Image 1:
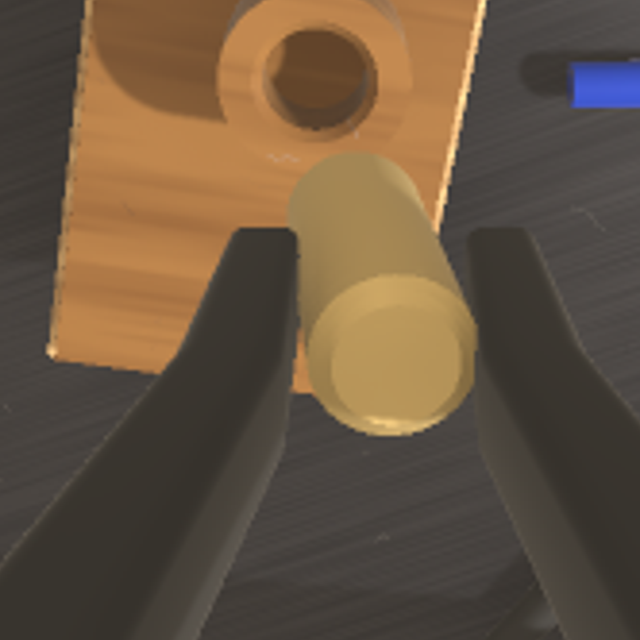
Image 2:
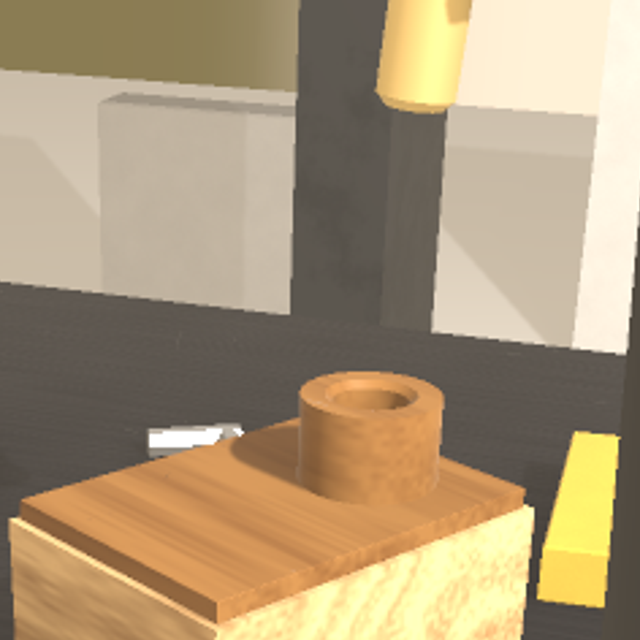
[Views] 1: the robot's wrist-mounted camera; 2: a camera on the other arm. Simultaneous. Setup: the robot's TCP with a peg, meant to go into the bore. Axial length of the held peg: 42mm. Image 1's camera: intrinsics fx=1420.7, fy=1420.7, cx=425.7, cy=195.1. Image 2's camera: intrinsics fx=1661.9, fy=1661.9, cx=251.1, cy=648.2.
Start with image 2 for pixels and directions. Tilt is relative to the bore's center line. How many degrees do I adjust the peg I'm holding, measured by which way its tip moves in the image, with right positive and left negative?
5.4°
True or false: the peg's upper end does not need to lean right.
true
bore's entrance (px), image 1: [315, 83]
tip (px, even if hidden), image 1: [352, 211]
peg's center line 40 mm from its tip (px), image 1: [393, 355]
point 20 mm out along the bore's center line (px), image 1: [313, 124]
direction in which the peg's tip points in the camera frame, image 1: [-0.14, -0.30, 0.94]
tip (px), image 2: [414, 106]
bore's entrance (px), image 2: [371, 394]
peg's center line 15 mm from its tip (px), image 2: [427, 23]
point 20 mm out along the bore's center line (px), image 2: [376, 298]
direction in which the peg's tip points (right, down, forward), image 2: [-0.11, 0.88, 0.46]
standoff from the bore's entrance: 57.3 mm
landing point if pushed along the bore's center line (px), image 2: [396, 397]
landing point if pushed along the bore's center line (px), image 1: [346, 70]
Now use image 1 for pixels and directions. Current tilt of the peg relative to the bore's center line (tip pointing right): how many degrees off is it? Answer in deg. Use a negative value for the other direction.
-4.2
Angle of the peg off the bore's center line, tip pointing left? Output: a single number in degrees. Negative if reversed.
4.2
